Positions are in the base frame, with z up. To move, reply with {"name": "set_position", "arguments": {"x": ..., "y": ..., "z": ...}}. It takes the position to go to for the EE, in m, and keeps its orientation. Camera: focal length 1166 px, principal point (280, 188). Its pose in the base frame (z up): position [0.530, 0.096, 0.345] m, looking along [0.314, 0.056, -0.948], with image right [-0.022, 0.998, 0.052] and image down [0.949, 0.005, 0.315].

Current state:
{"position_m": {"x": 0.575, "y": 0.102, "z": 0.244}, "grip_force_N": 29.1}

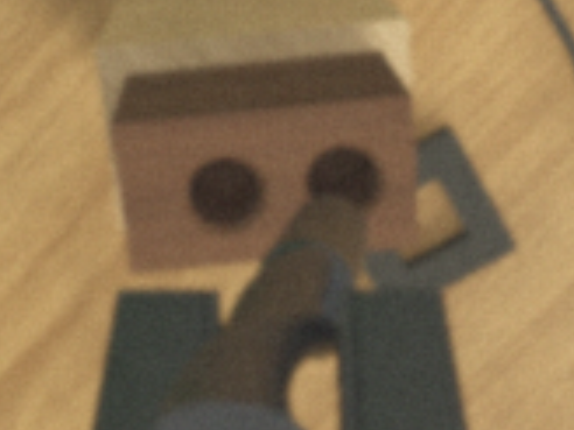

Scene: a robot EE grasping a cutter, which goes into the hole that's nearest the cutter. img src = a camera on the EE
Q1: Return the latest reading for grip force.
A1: 29.1 N

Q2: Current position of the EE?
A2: {"x": 0.575, "y": 0.102, "z": 0.244}

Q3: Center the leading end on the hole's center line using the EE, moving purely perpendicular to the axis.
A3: {"name": "set_position", "arguments": {"x": 0.579, "y": 0.108, "z": 0.244}}
